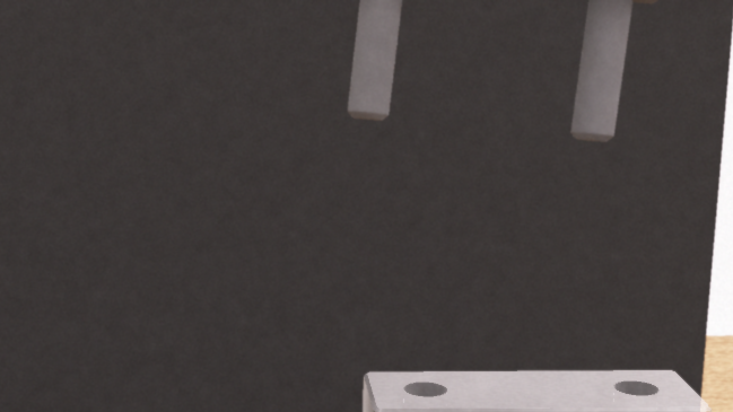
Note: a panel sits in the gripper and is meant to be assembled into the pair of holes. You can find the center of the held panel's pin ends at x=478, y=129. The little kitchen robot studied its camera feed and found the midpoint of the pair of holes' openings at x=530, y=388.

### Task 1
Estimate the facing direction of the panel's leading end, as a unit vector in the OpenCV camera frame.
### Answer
[-0.10, 0.99, 0.13]
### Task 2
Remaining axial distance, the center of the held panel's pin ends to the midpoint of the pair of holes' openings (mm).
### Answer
30.0 mm
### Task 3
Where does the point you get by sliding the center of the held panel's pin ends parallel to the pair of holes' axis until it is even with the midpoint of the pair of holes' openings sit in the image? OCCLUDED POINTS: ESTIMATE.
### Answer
x=465, y=389
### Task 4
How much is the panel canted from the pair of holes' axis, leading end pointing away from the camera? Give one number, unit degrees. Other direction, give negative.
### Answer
-11.3
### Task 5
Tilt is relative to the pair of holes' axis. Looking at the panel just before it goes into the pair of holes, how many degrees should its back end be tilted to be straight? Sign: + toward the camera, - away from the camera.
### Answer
+11.3°
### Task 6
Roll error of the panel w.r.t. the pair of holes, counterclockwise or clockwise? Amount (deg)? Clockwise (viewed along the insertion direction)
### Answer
clockwise, 4.7°
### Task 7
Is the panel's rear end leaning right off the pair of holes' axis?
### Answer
yes
